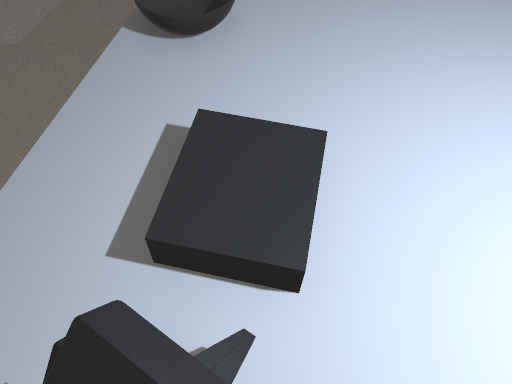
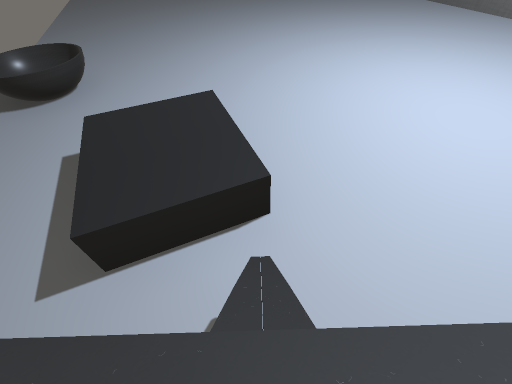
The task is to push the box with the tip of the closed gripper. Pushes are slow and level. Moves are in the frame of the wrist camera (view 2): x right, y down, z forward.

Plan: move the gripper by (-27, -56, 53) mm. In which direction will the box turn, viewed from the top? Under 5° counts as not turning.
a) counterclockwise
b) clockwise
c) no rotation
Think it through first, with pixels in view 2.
The push goes from (260, 261) to (224, 171).
In view 2, it goes mostly up.
The center of mass is at (170, 161). Projected to the push's height, it's at (165, 147).
The push's line passes right of the center of mass.
Pushing up, right of the center of mass, turns it counterclockwise.
Answer: a

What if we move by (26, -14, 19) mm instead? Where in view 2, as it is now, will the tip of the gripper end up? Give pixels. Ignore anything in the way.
(299, 230)

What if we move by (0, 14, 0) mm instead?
(260, 286)
